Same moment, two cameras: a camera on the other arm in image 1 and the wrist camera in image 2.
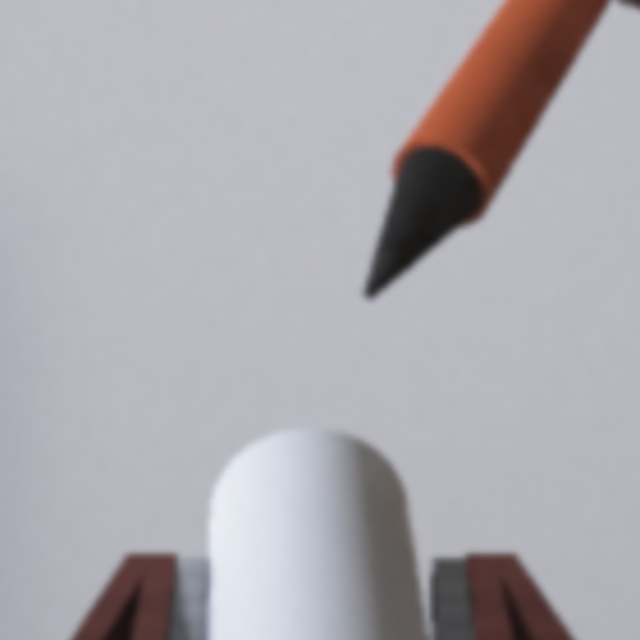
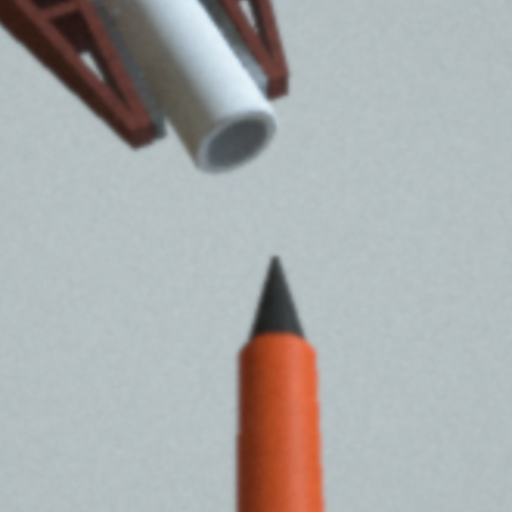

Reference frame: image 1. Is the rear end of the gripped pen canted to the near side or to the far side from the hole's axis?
near side
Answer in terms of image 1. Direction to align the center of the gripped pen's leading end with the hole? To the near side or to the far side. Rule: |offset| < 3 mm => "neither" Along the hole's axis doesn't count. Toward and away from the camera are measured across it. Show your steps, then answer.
Image 1: leading end at [368, 295], hole at [309, 510]
Image 2: leading end at [275, 257], hole at [236, 143]
Let g be the gap along the axis, d the offset away from image 1's camera, and s the offset to the right in image 1
s ≈ 6.1 mm
In image 1 it looks 16.5 mm out along the axis: 0.6 g - 0.8 d + 0.03 s = 16.5
In image 2 it looks 15.4 mm out along the axis: 0.85 g + 0.49 d - 0.22 s = 15.4
Solving: g = 22.0 mm, d = -3.9 mm
=> far side
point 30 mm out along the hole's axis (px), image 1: [297, 296]
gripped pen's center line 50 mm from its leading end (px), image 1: [553, 9]
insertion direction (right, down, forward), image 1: [0.02, 0.30, -0.95]
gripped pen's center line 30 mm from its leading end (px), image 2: [278, 453]
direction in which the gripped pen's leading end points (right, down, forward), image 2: [0.01, -0.75, 0.66]
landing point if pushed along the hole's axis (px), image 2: [200, 139]
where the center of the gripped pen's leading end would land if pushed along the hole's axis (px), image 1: [391, 454]
